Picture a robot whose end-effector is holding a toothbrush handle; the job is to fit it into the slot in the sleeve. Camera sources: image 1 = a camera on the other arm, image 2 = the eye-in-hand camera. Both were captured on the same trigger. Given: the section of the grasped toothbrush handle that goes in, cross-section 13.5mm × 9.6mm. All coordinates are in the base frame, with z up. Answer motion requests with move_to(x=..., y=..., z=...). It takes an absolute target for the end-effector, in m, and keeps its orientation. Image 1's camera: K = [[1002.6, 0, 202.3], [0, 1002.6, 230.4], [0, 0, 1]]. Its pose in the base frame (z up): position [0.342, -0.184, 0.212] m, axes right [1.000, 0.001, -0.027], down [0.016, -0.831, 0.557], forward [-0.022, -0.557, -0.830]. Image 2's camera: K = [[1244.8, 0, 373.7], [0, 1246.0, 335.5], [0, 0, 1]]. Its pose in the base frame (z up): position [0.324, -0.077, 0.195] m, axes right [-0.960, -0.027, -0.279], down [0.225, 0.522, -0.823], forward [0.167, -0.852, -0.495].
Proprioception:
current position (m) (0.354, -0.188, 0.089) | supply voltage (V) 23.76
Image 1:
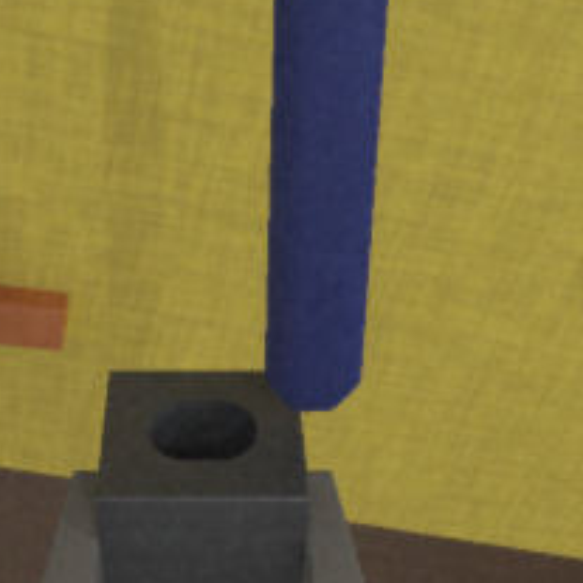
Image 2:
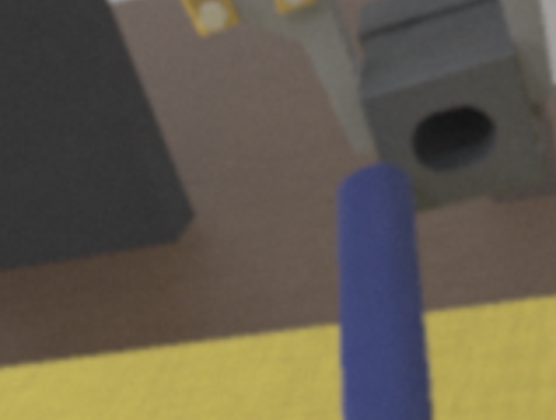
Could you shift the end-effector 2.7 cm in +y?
move_to(x=0.354, y=-0.161, z=0.089)
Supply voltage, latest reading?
23.76 V
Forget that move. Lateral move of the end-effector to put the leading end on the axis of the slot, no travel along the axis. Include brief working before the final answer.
Now at (0.354, -0.188, 0.089)
Move by (-0.015, 0.000, 0.002)
x: 0.354 - 0.015 = 0.339
y: -0.188 + 0.000 = -0.188
z: 0.089 + 0.002 = 0.091
So: move_to(x=0.339, y=-0.188, z=0.091)
